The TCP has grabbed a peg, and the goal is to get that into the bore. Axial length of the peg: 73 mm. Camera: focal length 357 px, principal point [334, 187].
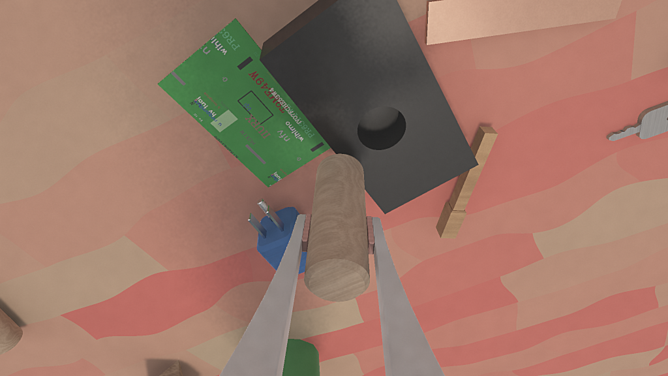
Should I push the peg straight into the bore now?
No. Swing the peg's rear end 6° right and 2° away from the camera, pivoting on its tip. Shift the peg 27 mm right and 15 mm towards the camera. Then guide it straight in.
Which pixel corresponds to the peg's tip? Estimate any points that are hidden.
[340, 171]
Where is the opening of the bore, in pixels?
[381, 129]
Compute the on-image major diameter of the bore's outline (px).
50
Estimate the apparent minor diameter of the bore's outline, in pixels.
42
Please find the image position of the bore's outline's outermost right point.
[405, 122]
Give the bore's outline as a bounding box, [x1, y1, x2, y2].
[357, 106, 406, 150]
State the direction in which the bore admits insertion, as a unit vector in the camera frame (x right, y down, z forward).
[-0.09, -0.62, 0.78]
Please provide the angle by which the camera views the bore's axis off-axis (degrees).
31
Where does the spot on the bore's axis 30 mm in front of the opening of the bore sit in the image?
[394, 161]
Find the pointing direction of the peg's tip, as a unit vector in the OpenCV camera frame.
[0.03, -0.61, 0.79]
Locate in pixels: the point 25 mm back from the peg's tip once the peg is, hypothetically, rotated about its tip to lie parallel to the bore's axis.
[345, 201]
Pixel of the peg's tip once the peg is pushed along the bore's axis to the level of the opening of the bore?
[339, 165]
